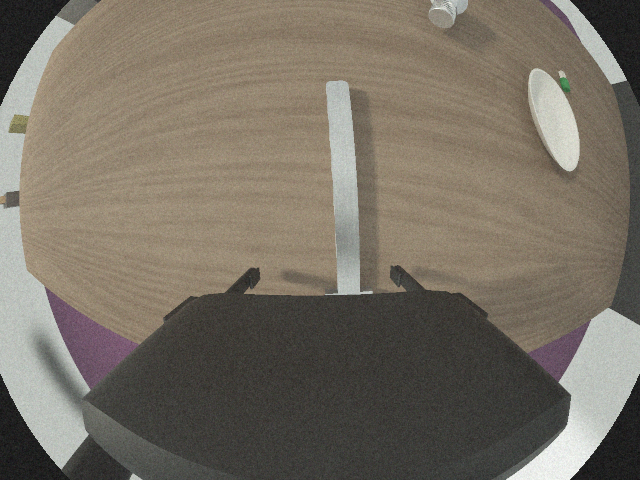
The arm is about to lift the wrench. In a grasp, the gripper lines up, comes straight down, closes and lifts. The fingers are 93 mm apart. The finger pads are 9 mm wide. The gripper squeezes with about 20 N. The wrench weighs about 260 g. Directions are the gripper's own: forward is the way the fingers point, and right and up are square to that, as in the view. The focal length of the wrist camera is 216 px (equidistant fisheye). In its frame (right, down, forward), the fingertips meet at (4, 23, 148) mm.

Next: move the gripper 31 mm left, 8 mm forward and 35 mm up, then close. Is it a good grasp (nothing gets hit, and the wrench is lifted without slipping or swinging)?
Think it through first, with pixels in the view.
Open fingertips: (221, 224) and (346, 221)
Their height above the table: 5 mm
Way in: a finger hits the wrench at (347, 228).
Answer: No
